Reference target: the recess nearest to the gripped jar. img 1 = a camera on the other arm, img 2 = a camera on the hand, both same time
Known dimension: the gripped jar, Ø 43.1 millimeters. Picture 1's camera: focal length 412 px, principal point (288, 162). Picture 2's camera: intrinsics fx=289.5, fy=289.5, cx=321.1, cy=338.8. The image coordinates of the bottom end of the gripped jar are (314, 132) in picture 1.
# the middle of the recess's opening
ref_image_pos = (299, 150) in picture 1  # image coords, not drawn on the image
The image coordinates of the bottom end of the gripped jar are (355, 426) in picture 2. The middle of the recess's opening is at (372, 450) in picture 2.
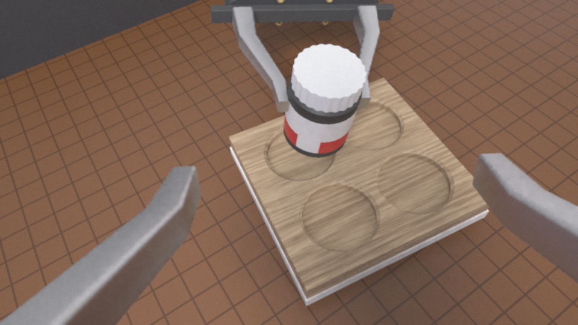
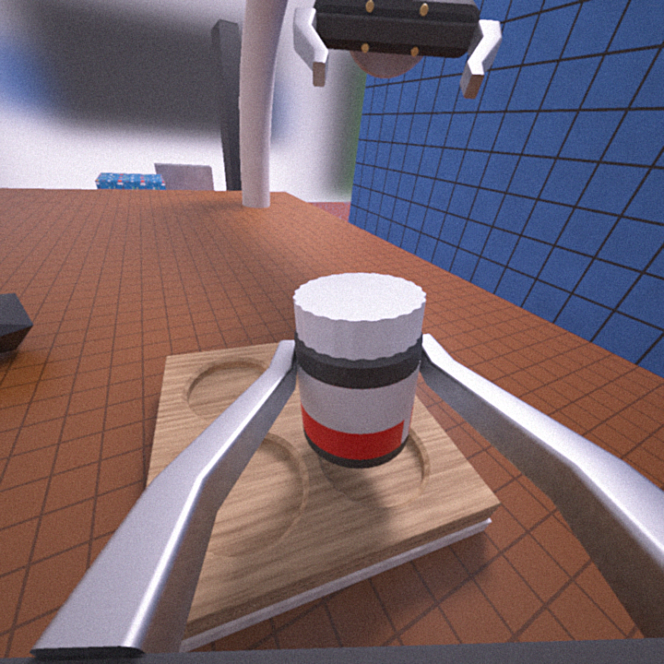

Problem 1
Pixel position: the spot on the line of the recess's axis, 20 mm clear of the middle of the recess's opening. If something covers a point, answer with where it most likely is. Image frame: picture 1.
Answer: (299, 132)
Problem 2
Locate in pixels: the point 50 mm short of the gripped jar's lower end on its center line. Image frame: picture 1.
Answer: (327, 81)
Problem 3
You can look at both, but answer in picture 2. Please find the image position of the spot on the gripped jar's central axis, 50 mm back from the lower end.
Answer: (357, 318)
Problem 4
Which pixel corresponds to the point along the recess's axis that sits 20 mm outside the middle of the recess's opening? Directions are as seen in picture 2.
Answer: (381, 422)
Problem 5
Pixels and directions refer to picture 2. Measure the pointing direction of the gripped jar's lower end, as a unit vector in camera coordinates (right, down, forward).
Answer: [0.04, 0.87, 0.50]
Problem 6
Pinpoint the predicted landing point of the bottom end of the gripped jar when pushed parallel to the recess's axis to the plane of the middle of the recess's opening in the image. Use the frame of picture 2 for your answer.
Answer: (349, 451)
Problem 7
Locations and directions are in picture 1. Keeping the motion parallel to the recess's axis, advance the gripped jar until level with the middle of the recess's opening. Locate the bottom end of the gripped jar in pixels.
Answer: (314, 147)
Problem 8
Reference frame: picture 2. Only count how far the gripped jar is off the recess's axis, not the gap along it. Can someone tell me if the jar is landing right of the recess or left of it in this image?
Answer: It's landing left of it.
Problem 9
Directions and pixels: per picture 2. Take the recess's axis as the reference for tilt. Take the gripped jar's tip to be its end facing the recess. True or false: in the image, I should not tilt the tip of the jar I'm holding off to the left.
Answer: False
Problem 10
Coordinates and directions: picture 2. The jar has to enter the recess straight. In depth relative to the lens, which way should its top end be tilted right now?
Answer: Toward the lens
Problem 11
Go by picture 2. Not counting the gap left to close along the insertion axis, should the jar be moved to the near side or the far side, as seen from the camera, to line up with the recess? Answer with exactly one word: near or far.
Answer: far
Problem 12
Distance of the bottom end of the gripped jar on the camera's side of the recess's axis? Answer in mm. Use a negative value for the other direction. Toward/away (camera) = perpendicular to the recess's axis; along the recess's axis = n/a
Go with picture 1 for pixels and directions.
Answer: -2.2
